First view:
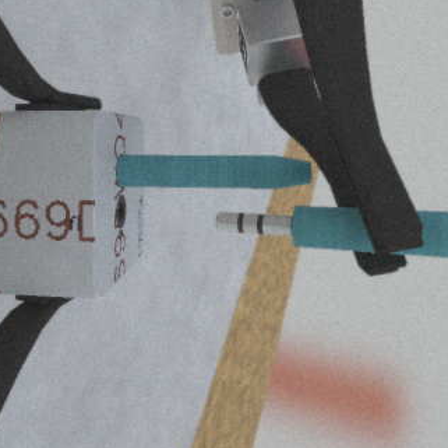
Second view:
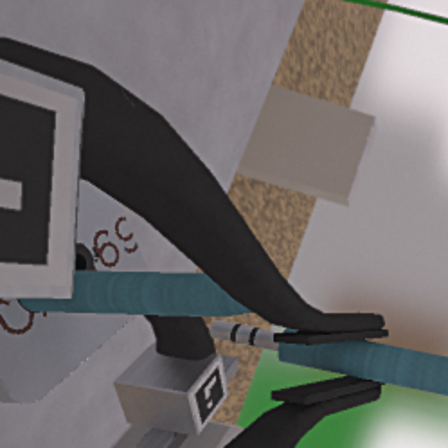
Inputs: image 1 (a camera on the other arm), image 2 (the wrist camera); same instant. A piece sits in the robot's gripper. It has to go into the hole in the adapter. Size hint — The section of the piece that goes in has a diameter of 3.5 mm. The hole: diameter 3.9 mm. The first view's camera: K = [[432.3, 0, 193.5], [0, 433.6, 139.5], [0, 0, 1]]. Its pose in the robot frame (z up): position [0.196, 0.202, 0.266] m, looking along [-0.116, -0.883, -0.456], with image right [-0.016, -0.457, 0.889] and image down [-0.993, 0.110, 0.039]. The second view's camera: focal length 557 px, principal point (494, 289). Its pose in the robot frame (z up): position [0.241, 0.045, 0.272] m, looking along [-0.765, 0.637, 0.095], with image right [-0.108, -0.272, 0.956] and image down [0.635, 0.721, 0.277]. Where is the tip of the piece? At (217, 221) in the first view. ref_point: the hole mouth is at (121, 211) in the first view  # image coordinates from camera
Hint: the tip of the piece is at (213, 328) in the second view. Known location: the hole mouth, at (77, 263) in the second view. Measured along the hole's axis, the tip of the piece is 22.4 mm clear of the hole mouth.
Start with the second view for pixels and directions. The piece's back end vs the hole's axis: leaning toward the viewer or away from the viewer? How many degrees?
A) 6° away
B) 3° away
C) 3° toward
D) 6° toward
A
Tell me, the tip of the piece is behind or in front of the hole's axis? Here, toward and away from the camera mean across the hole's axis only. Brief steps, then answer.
The second view: leading end at (213, 328), hole at (77, 263)
The first view: leading end at (217, 221), hole at (121, 211)
Let g be the gap along the axis, d the offset away from the second view's camera, and s the offset downward in the second view
s ≈ 11.3 mm
In the second view it looks 20.3 mm out along the axis: 0.72 g + 0.69 d - 0.04 s = 20.3
In the first view it looks 17.5 mm out along the axis: 0.96 g - 0.12 d - 0.27 s = 17.5
Solving: g = 22.3 mm, d = 6.8 mm
Answer: Behind
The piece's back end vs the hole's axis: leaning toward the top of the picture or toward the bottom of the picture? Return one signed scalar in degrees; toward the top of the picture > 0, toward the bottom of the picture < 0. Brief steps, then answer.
Leading end at (213, 328)
30 mm back along its center line: (370, 360)
If it were straight, that would be at (368, 333)
The difference has a component of 28.5 px toward the bottom of the picture
At about 5.47 px/mm, that's 28.5 / 5.47 = 5.2 mm
Its back end leans asin(5.2 / 30) = 10° that way, so its leading end points toward the top of the picture
Answer: -10
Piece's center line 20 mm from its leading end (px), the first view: (331, 228)
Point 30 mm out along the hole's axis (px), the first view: (258, 214)
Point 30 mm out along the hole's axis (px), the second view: (232, 266)
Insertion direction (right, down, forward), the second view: [-0.99, -0.02, 0.12]
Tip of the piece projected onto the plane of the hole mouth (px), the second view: (104, 324)
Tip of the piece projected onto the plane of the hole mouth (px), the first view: (100, 218)
